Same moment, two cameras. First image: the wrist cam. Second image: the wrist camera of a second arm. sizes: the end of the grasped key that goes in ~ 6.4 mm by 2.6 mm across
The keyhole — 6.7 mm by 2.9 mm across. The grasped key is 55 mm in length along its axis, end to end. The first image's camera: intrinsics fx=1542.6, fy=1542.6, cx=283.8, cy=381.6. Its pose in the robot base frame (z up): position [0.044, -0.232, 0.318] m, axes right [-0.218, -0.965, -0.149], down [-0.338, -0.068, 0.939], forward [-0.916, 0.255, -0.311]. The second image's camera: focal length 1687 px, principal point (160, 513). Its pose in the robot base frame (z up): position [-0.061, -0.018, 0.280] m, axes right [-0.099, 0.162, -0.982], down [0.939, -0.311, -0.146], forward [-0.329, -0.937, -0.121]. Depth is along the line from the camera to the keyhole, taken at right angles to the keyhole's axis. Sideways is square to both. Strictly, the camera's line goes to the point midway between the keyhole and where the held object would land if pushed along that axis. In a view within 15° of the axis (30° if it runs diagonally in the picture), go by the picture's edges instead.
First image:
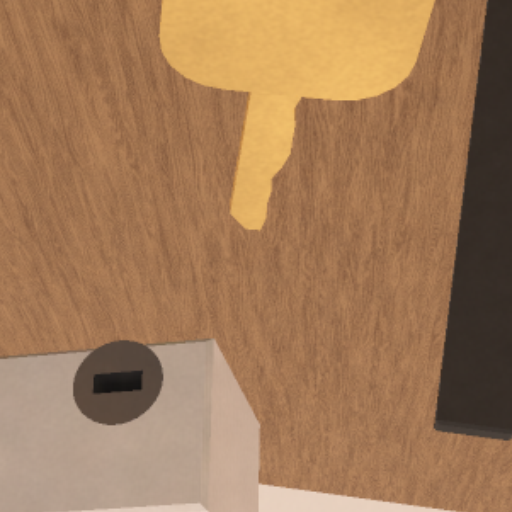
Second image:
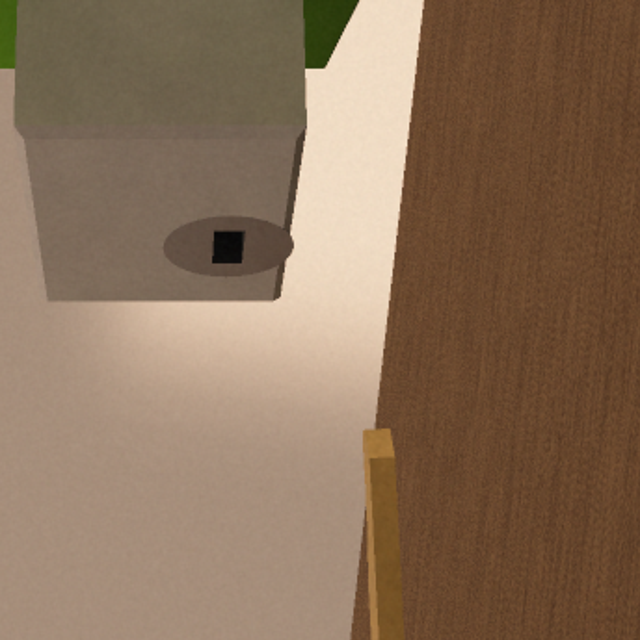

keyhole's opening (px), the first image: (117, 382)
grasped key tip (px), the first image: (253, 221)
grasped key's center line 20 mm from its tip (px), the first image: (272, 123)
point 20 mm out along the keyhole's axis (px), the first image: (68, 310)
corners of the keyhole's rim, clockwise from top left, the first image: (94, 374), (142, 370), (141, 390), (92, 394)
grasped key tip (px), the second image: (376, 429)
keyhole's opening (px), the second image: (228, 247)
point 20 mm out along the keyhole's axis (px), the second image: (231, 444)
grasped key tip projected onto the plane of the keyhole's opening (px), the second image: (372, 336)
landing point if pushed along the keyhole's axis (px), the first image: (270, 262)
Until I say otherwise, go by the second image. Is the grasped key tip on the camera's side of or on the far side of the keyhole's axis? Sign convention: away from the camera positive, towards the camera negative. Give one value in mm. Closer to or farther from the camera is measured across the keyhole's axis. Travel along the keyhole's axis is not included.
21.8
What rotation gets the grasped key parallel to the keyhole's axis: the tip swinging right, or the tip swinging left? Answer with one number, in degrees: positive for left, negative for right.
-1
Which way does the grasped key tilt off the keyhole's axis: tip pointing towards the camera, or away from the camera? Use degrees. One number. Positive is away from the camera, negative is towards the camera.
-19
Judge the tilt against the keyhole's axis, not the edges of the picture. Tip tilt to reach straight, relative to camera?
19° away from the camera.
